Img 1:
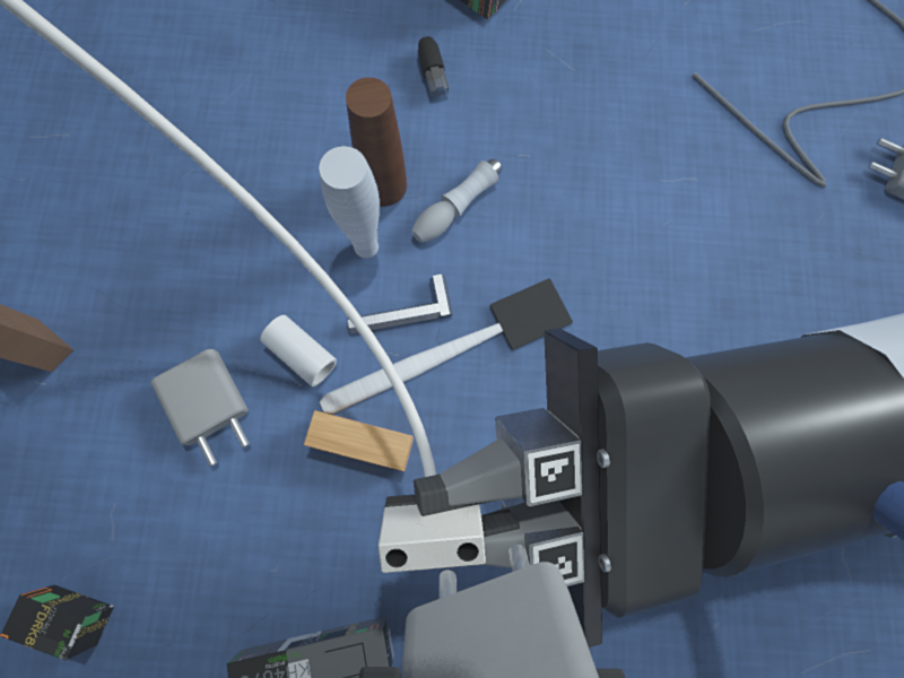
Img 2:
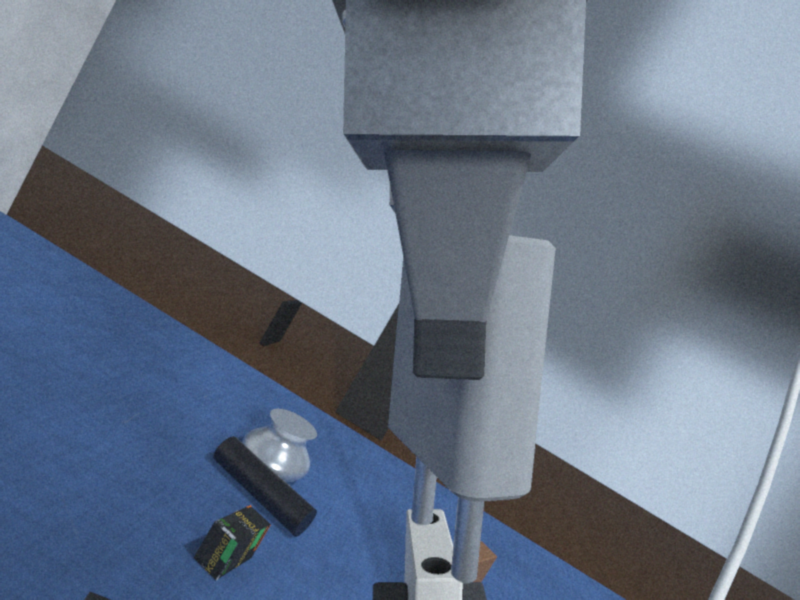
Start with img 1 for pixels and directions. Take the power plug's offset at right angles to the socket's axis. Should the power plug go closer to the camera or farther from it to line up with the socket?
Farther

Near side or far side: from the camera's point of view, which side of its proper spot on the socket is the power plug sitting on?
Near side

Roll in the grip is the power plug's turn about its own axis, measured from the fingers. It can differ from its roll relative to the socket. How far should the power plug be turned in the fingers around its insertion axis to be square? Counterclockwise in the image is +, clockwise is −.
-24°

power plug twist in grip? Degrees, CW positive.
-24°

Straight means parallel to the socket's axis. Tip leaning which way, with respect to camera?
Away from the camera.

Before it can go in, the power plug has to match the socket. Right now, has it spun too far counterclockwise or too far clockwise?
counterclockwise

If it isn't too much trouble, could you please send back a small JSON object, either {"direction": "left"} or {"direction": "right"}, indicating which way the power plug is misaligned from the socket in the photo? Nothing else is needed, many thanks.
{"direction": "right"}

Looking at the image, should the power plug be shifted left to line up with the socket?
Yes

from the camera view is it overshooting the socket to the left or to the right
to the right
